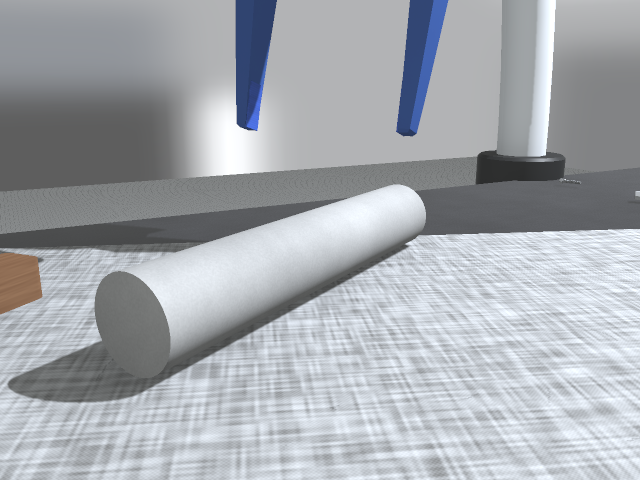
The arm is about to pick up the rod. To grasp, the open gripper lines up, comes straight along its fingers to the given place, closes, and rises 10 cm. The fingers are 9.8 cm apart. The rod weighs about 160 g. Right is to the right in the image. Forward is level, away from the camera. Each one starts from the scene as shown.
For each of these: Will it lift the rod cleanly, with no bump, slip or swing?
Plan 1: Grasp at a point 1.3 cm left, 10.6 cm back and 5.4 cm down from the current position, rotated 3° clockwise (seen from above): Yes
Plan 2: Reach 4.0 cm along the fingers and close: No
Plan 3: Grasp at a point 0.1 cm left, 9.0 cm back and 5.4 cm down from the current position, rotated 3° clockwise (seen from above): Yes
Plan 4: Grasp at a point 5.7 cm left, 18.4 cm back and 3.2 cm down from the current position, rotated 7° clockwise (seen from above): No
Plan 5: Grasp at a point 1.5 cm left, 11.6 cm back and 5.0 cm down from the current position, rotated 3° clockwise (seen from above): Yes
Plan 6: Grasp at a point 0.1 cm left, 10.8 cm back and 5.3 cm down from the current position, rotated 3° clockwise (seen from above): Yes
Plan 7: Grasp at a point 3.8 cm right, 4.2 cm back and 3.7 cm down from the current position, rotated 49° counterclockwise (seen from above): No
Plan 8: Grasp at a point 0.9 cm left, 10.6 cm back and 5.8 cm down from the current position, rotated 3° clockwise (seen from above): Yes
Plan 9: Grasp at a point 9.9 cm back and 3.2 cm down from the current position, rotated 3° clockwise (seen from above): No
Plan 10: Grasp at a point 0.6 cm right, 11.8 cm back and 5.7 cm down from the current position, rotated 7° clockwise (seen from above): Yes
